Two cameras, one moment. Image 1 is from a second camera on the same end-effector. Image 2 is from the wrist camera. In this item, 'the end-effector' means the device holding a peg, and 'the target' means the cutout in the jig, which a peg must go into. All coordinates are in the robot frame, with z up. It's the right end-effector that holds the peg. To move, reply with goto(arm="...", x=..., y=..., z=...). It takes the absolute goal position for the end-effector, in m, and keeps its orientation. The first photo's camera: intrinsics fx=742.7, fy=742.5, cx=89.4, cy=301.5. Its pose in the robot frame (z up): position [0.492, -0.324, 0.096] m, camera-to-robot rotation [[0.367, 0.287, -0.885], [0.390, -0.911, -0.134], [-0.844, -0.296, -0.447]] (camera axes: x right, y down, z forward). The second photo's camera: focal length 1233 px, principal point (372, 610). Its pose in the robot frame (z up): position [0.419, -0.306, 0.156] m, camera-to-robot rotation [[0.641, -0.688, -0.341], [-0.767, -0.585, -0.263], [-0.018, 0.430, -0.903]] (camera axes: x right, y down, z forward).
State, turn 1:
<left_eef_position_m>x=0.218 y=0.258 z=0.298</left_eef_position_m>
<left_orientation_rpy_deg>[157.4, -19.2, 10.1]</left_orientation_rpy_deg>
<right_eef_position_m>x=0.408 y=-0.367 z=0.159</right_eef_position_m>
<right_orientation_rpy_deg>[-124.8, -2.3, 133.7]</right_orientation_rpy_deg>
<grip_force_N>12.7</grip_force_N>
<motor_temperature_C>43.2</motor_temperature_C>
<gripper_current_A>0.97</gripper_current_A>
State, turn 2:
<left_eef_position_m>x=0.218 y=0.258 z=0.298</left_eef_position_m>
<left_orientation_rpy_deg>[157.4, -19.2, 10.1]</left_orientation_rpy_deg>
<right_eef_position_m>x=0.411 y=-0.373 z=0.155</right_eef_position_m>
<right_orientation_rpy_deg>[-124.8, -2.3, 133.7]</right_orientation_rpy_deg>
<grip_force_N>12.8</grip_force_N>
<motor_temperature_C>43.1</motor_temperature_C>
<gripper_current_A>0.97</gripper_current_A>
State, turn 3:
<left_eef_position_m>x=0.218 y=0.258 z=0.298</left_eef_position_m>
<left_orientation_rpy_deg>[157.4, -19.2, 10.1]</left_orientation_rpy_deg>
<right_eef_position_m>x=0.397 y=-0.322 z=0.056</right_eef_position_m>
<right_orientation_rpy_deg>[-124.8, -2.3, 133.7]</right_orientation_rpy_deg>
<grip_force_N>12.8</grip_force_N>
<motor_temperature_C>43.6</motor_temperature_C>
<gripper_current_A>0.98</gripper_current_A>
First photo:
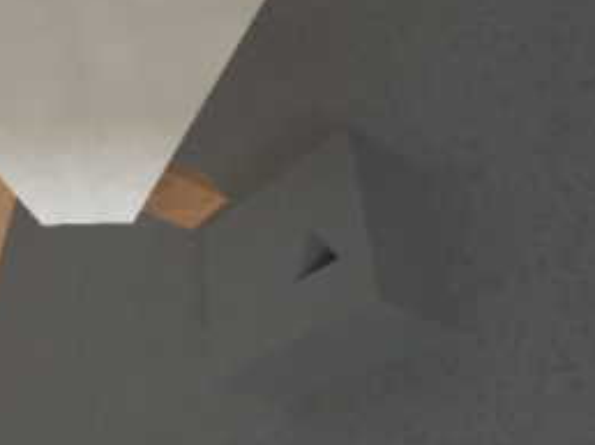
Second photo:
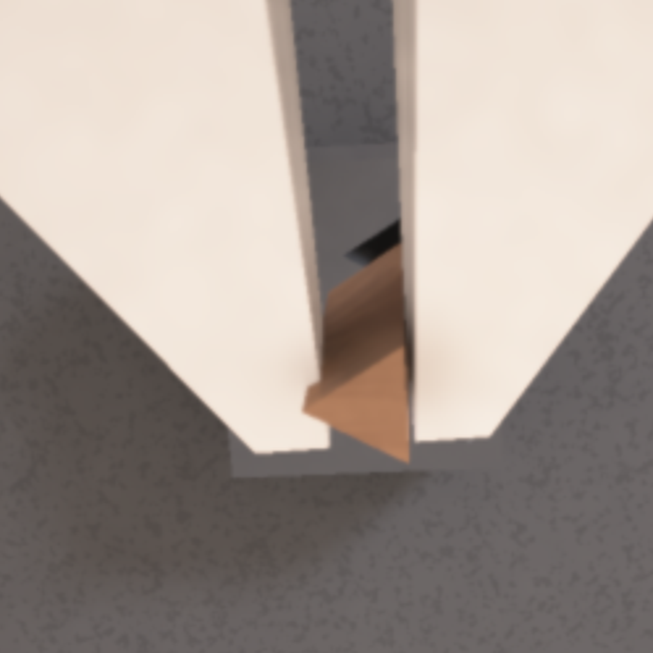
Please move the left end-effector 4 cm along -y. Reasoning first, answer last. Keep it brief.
Now at x=0.218 y=0.258 z=0.298
Move by x=0.000 y=-0.040 z=0.000
x: 0.218 + 0.000 = 0.218
y: 0.258 - 0.040 = 0.218
z: 0.298 + 0.000 = 0.298
Final answer: goto(arm="left", x=0.218, y=0.218, z=0.298)
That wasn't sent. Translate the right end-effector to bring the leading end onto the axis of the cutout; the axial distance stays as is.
goto(arm="right", x=0.397, y=-0.323, z=0.056)
